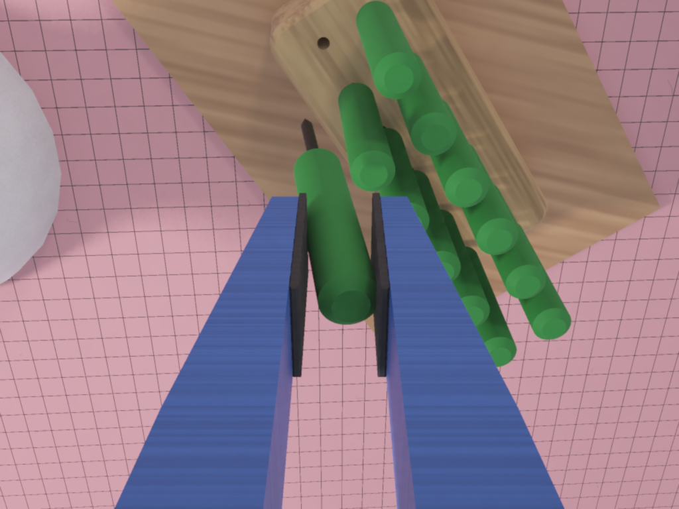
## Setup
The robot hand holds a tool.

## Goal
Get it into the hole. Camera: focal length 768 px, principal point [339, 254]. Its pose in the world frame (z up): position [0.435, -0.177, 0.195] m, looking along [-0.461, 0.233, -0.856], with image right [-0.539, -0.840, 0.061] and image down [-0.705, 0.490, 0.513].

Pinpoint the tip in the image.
[305, 119]
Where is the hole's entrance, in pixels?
[323, 43]
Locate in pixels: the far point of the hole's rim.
[324, 49]
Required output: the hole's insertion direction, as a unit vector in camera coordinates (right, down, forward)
[-0.06, -0.51, 0.86]
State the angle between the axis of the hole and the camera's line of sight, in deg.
16°
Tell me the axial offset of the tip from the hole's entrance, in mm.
38.9 mm
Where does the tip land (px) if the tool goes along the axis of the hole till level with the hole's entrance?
[302, 70]
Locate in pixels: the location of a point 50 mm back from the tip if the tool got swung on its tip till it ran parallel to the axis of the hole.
[311, 215]
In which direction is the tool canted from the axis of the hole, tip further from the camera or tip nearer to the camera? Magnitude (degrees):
nearer, 2°
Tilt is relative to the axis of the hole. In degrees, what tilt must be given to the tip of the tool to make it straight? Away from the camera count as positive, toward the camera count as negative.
+2°
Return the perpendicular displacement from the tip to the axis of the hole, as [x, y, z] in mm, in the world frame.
[3.1, -9.4, 0.0]
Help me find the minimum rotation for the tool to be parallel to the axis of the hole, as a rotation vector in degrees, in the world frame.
[-3, 3, 0]
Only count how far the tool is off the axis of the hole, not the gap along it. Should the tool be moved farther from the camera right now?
No
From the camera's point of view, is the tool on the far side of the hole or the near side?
The far side
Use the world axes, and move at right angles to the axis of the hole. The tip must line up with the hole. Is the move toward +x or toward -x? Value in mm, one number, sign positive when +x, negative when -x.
+3.1
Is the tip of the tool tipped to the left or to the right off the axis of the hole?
left
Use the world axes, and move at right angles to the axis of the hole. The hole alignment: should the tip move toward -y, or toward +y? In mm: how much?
-y, 9.4 mm
